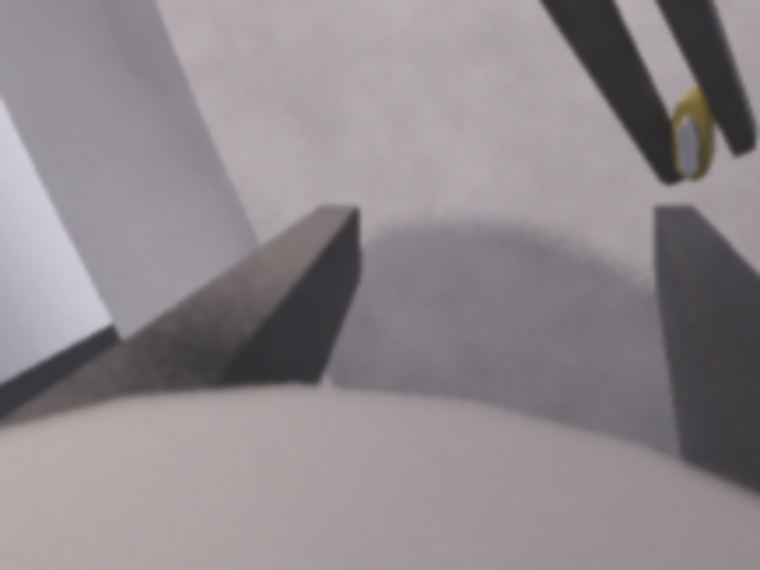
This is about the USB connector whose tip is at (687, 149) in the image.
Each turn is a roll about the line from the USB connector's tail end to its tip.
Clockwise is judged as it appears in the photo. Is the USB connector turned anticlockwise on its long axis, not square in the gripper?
No
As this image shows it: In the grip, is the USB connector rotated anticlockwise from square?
No
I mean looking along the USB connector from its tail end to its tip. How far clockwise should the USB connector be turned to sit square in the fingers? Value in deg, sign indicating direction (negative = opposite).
22
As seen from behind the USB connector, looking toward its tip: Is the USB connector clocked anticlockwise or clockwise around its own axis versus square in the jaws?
Anticlockwise
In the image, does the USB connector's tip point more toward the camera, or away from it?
Toward
